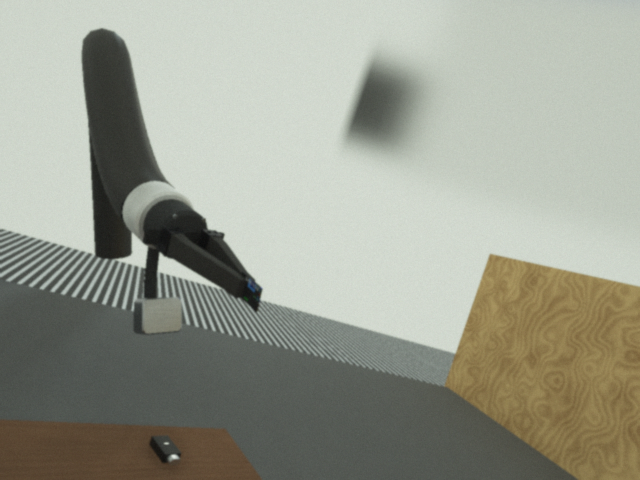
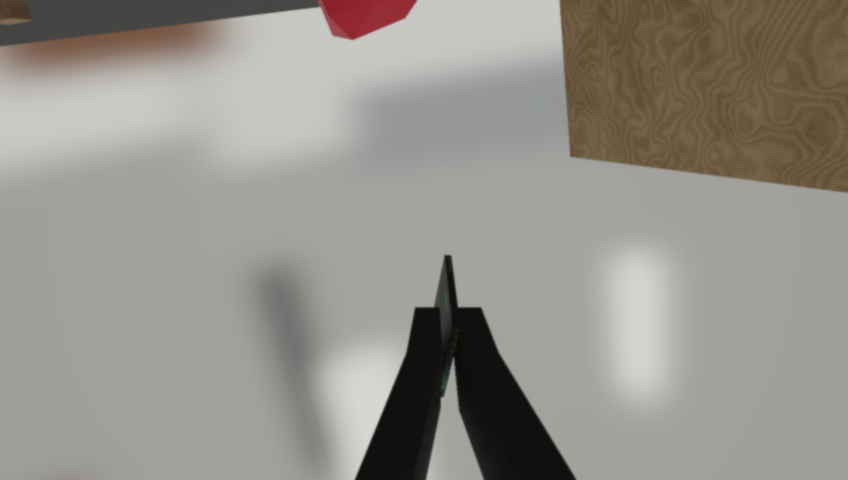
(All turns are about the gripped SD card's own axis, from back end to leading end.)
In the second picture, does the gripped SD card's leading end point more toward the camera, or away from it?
Away
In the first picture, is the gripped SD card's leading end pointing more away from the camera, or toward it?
Toward
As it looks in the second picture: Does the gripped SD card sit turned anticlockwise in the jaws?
No
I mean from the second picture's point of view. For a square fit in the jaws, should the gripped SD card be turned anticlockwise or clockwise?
Anticlockwise
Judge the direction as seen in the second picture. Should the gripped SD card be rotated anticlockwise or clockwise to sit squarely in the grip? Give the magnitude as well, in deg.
7.8 degrees anticlockwise
